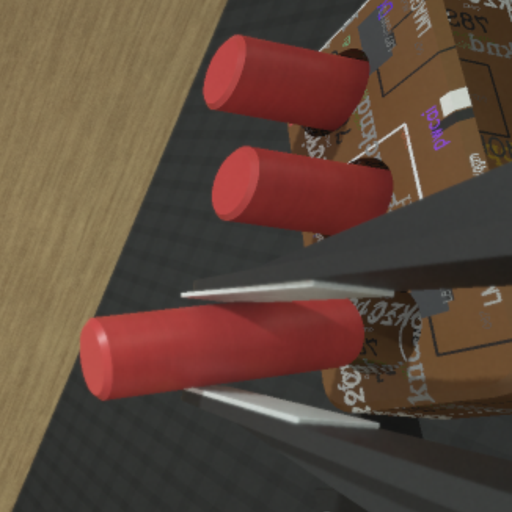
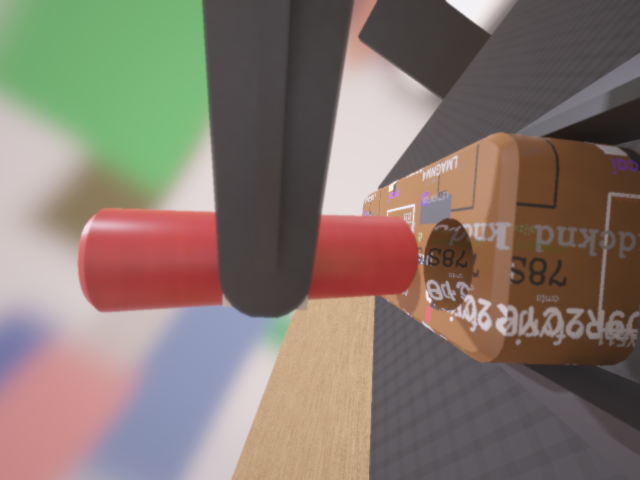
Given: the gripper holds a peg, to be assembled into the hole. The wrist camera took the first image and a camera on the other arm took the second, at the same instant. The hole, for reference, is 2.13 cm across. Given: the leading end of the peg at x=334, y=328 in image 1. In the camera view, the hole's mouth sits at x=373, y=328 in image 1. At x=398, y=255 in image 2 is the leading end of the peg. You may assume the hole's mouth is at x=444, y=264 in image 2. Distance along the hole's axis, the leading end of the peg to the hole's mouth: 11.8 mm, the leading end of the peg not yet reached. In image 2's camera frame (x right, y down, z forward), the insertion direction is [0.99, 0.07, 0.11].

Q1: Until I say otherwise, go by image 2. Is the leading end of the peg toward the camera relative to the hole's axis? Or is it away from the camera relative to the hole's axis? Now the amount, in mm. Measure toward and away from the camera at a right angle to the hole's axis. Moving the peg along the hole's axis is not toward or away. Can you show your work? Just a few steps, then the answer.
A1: Image 2: tip at x=398, y=255, hole at x=444, y=264
Image 1: tip at x=334, y=328, hole at x=373, y=328
Let g be the gap along the axis, d the offset away from image 2's camera, and s the offset downward in image 2
s ≈ -1.3 mm
In image 2 it looks 9.4 mm out along the axis: 0.87 g + 0.49 d + 0.01 s = 9.4
In image 1 it looks 1.0 mm across the axis (down is positive): -0.91 d + 0.42 s = 1.0
Solving: g = 11.8 mm, d = -1.7 mm
So: Toward, 1.7 mm
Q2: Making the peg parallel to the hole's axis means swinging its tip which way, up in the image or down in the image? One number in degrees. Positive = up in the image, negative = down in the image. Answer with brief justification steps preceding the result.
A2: Tip at x=398, y=255
50 mm back along its center line: x=139, y=259
If it were straight, that would be at x=159, y=239
The difference has a component of 20.1 px down in the image
At about 5.4 px/mm, that's 20.1 / 5.4 = 3.7 mm
Its back end leans asin(3.7 / 50) = 4° that way, so its tip points up in the image
So: -4
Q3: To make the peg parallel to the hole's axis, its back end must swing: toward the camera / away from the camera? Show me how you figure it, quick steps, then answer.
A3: If it were straight, the peg would be seen about 69° from end-on
It's seen about 58° from end-on
Its back end leans 69 - 58 = 11° toward the camera, so its tip points away from the camera
So: Away
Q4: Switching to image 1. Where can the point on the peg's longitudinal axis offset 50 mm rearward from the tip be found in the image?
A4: x=118, y=356
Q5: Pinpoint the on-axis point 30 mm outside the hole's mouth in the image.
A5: x=254, y=315
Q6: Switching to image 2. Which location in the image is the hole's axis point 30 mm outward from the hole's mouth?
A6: x=314, y=255
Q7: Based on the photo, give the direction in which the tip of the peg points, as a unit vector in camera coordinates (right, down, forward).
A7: [0.95, 0.00, 0.30]
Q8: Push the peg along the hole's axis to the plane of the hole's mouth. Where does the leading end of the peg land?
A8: x=449, y=258
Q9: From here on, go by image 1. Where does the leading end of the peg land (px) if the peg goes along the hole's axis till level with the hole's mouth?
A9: x=380, y=333
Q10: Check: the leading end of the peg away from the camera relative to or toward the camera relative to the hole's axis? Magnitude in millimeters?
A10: Toward, 1.9 mm
